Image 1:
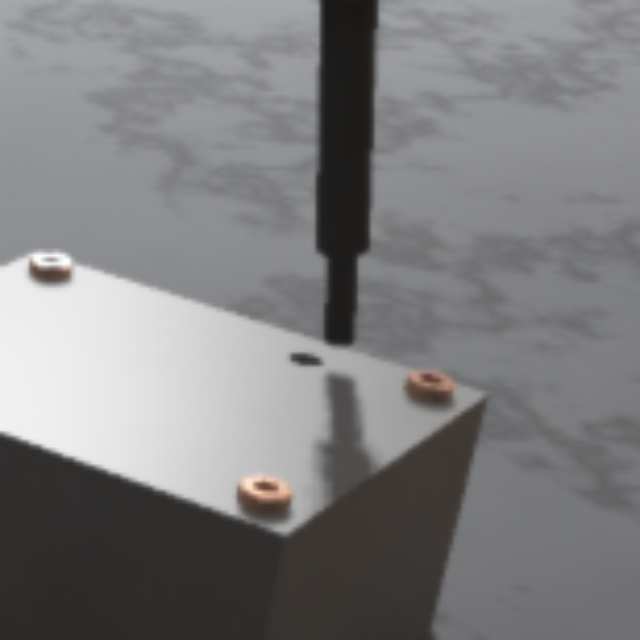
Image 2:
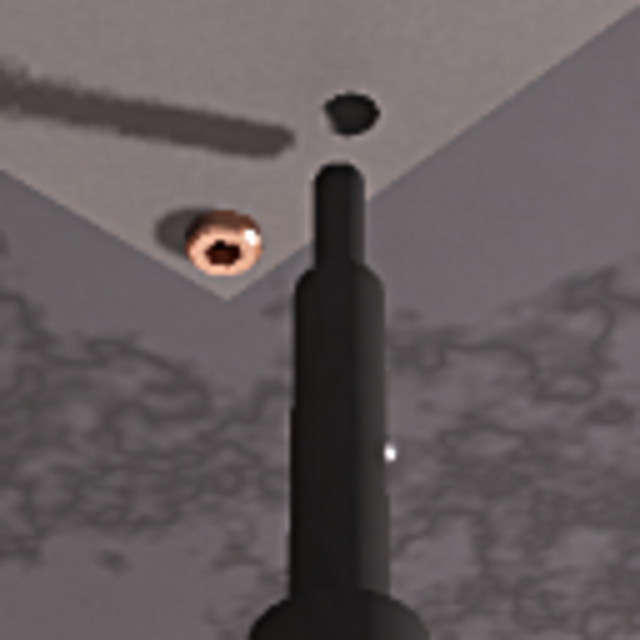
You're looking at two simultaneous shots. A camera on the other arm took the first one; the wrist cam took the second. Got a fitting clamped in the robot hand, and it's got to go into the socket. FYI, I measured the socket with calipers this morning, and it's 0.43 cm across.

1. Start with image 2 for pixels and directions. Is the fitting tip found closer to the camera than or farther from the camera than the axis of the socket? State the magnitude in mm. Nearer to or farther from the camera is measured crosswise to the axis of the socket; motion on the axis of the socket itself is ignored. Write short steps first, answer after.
Image 2: leading end at (339, 182), socket at (349, 115)
Image 1: leading end at (339, 340), socket at (305, 359)
Let g be the gap along the axis, d the offset away from image 2's camera, and s the offset to the right in image 2
s ≈ -1.1 mm
In image 2 it looks 4.5 mm out along the axis: 0.73 g + 0.69 d = 4.5
In image 1 it looks 3.6 mm across the axis (right is positive): 0.9 d - 0.44 s = 3.6
Solving: g = 2.9 mm, d = 3.5 mm
Answer: Farther, 3.5 mm
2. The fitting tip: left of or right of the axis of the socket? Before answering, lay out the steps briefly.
Leading end at (339, 182), socket at (349, 115)
Gap along the axis ≈ 2.9 mm
Pushed straight in, it lands at (336, 150)
Its miss has a component of 15.4 px left
Scale that way ≈ 13.79 px/mm
Offset = 15.4 / 13.79 = 1.1 mm
Answer: Left
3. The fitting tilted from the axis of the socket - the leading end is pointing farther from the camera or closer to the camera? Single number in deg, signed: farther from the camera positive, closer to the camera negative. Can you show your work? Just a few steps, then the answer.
If it were straight, the fitting would be seen about 48° from end-on
It's seen about 37° from end-on
Its tail end leans 48 - 37 = 11° closer to the camera, so its leading end points farther from the camera
Answer: 11
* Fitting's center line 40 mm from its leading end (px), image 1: (348, 20)
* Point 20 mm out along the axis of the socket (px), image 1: (337, 203)
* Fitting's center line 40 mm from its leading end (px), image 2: (339, 598)
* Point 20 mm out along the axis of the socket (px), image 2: (367, 343)
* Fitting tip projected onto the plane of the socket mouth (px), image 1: (335, 363)
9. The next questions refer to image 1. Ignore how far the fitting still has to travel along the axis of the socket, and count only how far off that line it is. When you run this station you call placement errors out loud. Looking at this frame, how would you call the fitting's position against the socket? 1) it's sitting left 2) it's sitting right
2
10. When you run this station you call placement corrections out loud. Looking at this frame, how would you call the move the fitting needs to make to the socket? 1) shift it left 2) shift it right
1
